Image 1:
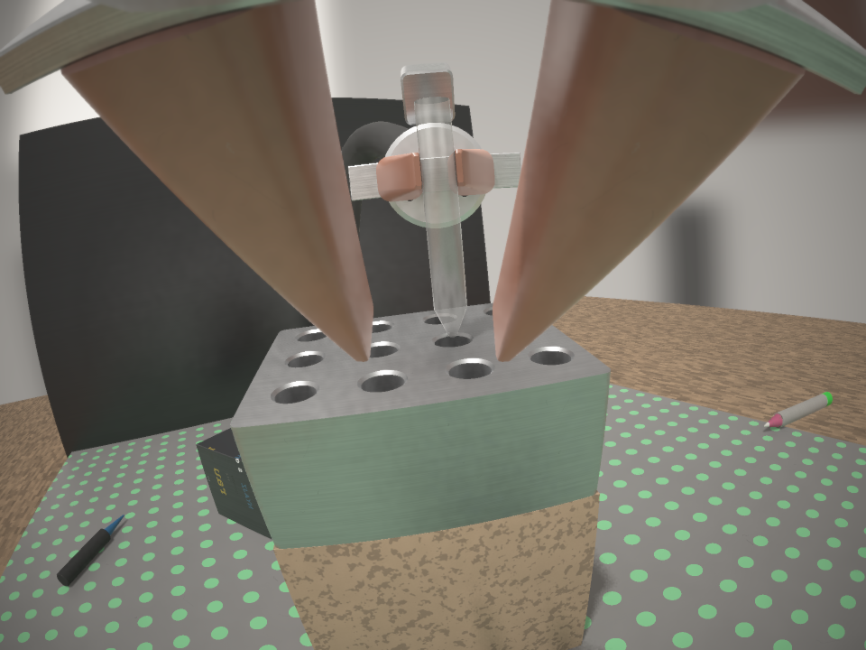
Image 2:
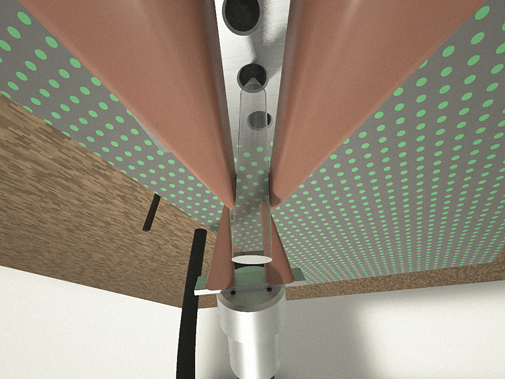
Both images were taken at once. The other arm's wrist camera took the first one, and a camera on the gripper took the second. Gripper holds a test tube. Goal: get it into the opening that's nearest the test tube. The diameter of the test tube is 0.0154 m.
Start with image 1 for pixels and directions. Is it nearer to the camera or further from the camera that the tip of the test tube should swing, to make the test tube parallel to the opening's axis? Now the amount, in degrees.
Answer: 0°
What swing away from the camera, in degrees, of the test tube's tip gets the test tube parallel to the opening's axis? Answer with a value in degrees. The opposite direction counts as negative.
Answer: 0
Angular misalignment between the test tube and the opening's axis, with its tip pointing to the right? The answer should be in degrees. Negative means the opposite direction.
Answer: 0
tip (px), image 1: (452, 335)
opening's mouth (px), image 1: (452, 339)
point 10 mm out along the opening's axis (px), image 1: (450, 319)
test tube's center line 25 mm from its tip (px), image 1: (448, 284)
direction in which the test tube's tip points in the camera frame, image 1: [0.09, 0.95, 0.31]
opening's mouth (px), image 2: (252, 79)
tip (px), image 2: (253, 80)
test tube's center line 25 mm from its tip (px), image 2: (253, 108)
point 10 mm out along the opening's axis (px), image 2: (252, 89)
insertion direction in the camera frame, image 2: [0.00, -0.87, 0.49]
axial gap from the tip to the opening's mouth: 1.7 mm
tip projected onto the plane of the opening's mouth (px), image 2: (253, 78)
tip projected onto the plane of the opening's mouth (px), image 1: (453, 339)
